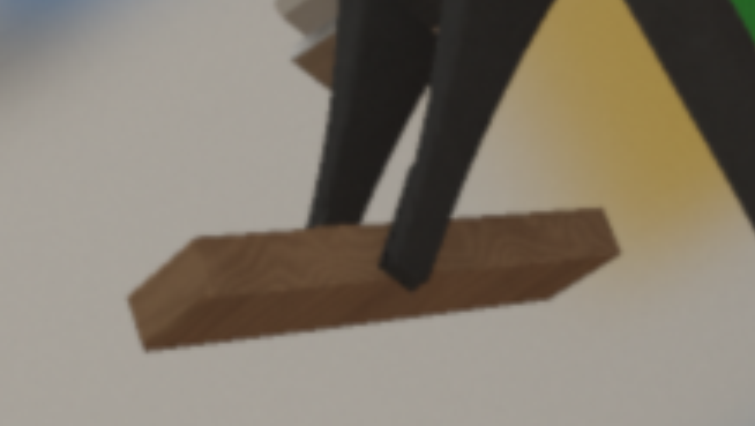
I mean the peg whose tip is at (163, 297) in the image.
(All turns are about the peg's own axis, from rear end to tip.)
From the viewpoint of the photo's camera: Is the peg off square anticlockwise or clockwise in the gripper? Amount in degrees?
8° anticlockwise
